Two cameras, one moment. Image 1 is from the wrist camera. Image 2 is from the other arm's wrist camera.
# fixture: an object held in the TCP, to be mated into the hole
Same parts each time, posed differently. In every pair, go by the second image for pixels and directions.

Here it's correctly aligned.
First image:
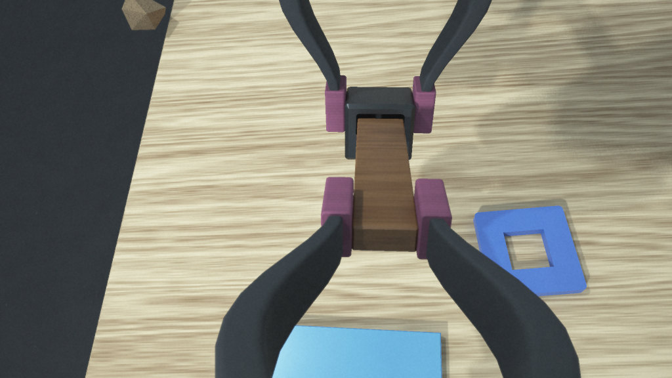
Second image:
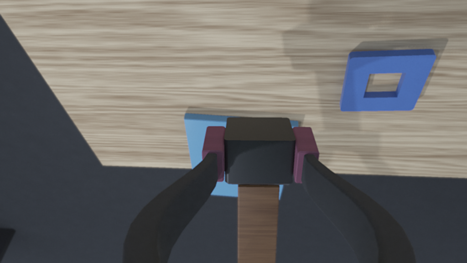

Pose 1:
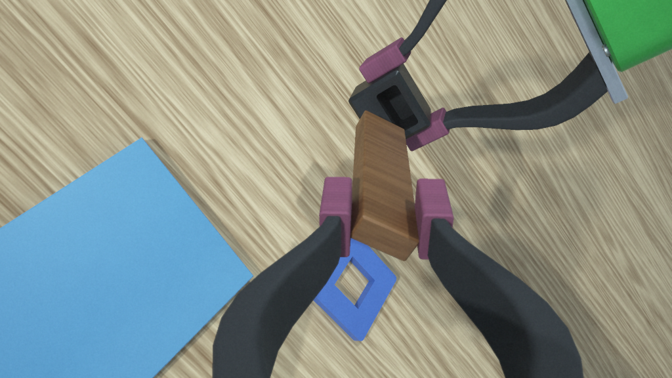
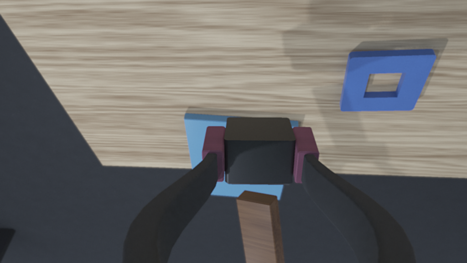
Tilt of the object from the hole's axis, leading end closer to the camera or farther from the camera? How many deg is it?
Farther, 2.8 deg

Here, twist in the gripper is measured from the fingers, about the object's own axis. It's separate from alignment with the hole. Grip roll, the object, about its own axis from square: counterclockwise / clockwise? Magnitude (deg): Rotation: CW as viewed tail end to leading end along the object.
Clockwise, 27.3 deg

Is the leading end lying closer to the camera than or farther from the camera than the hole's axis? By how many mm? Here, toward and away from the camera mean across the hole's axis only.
Farther, 7 mm

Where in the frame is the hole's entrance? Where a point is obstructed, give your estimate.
(258, 176)

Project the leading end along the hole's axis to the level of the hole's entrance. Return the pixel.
(257, 168)

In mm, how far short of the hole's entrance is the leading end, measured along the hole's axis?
17 mm
